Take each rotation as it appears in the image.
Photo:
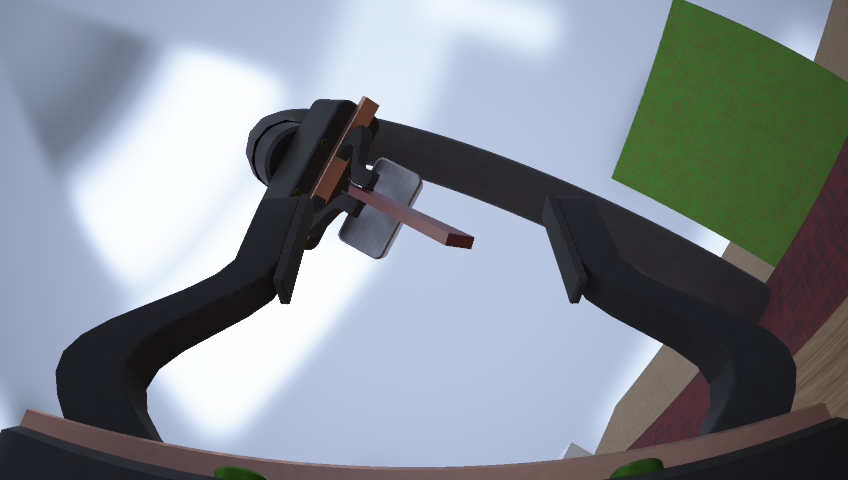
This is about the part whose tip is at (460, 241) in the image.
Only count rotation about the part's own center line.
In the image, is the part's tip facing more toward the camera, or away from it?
toward

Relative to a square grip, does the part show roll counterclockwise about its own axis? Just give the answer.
yes

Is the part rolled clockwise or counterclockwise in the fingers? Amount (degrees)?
15.3° counterclockwise
